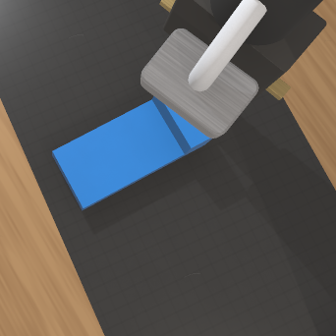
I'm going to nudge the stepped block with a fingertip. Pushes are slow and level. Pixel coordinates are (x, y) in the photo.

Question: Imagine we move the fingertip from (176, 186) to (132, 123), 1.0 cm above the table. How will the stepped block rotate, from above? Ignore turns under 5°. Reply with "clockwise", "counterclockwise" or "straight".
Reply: counterclockwise
